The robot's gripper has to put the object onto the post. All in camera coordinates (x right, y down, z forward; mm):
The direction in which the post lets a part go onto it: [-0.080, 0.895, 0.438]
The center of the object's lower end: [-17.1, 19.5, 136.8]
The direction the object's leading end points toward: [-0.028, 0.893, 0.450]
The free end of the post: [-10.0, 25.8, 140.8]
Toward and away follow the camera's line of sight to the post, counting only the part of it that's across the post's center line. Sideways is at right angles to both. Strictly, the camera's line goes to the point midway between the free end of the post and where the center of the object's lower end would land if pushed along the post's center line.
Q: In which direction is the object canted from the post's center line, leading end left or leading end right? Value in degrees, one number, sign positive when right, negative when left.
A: 3
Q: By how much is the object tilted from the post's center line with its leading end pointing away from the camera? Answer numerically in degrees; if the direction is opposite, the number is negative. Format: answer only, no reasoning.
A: 0
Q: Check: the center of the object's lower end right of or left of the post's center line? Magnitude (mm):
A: Left, 8 mm
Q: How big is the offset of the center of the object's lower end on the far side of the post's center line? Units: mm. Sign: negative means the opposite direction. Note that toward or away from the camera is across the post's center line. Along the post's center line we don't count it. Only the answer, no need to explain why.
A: 0
